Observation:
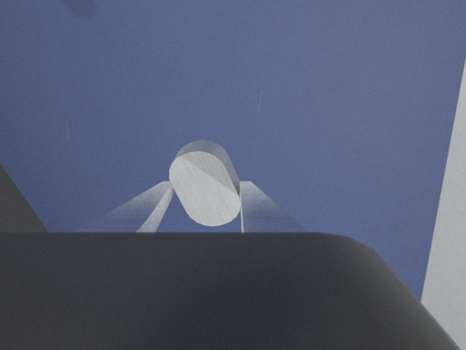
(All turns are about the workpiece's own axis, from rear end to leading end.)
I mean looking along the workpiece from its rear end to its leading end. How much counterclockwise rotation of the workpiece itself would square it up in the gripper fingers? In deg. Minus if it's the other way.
-22

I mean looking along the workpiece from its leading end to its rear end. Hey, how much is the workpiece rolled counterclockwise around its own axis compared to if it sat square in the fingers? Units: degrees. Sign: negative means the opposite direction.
-22

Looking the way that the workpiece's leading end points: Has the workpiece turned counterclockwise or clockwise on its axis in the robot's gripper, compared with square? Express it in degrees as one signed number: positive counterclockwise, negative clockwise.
22

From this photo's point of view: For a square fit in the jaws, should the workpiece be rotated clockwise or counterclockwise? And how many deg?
Clockwise, 22°
